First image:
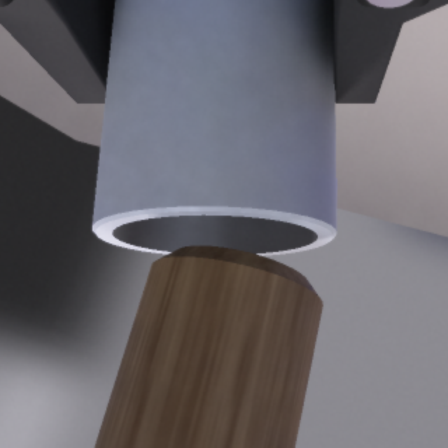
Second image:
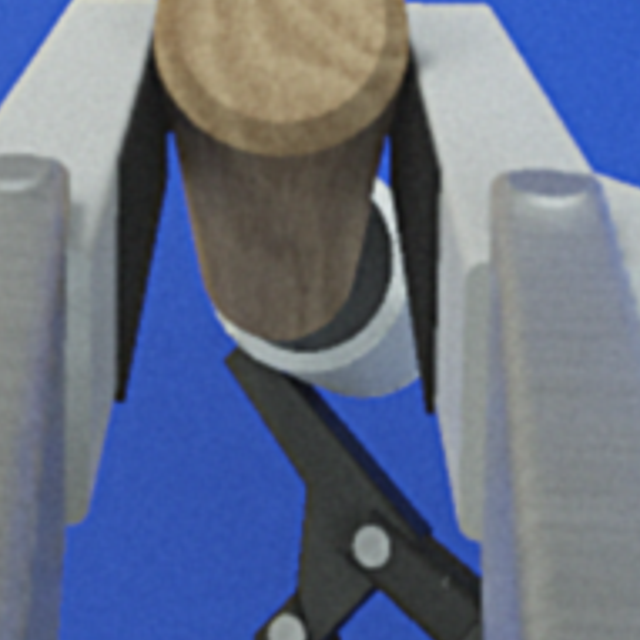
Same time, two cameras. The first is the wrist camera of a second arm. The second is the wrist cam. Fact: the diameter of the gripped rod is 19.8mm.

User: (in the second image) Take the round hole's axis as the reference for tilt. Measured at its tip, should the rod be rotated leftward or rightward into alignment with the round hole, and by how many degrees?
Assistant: Rightward, 14°
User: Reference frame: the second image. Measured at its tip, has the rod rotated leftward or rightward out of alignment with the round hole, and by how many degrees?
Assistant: Leftward, 14°
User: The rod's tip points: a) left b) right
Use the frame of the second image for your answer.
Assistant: a
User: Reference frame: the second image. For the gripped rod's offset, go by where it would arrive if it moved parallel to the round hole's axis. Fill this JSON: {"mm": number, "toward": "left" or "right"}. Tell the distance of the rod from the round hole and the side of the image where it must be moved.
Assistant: {"mm": 3.0, "toward": "right"}
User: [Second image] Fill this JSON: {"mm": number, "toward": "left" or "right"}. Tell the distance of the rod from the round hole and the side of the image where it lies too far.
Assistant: {"mm": 3.0, "toward": "left"}
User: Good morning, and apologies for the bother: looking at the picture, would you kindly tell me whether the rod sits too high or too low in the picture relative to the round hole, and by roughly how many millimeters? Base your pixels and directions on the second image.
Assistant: Too low, by 0.8 mm
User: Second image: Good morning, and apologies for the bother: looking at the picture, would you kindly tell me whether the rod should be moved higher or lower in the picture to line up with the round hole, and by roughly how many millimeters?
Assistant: Higher, by 0.8 mm
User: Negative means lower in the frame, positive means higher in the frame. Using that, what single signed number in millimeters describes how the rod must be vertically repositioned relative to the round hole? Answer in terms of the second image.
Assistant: +0.8 mm
